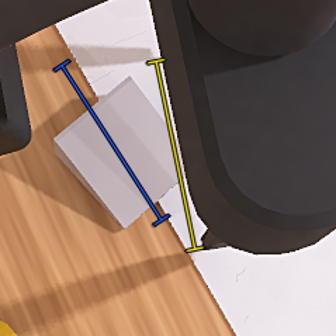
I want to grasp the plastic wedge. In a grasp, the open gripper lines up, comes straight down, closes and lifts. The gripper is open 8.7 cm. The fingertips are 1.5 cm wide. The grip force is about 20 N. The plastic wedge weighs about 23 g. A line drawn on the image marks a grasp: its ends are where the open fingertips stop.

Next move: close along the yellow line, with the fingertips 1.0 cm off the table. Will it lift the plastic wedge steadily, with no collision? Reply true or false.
false
